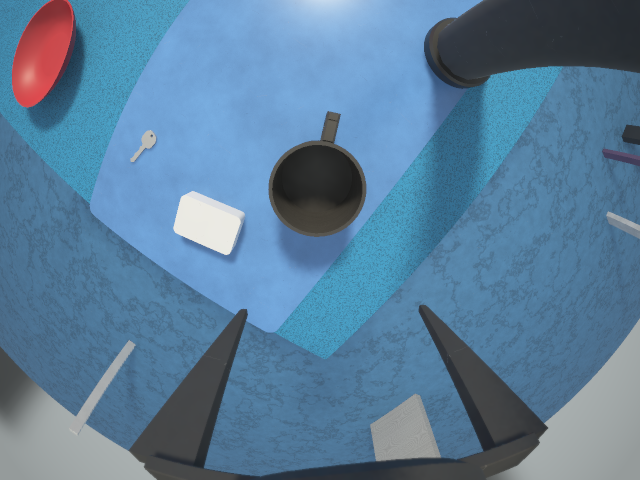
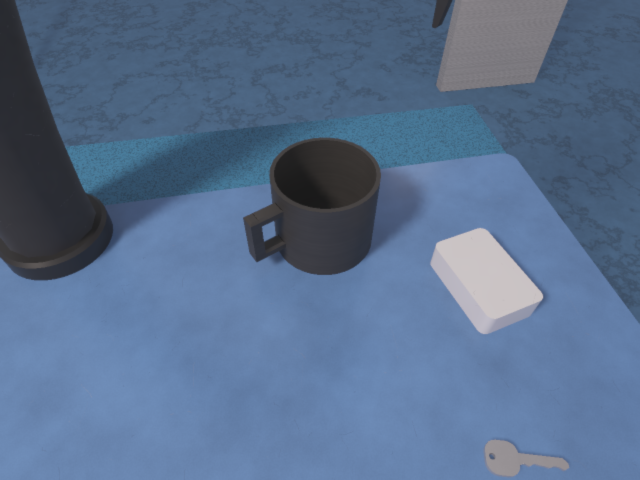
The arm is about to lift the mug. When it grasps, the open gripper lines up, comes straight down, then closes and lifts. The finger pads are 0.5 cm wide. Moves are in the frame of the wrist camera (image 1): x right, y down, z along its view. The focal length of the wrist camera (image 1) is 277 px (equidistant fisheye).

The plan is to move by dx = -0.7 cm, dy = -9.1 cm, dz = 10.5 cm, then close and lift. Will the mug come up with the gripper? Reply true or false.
true

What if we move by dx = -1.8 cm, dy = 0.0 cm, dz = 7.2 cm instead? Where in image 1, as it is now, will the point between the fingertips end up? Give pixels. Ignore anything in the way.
[308, 289]

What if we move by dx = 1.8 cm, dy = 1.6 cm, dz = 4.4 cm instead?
[355, 316]

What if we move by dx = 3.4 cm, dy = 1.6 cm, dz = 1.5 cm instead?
[385, 328]

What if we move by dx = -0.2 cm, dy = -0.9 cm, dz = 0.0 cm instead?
[331, 297]
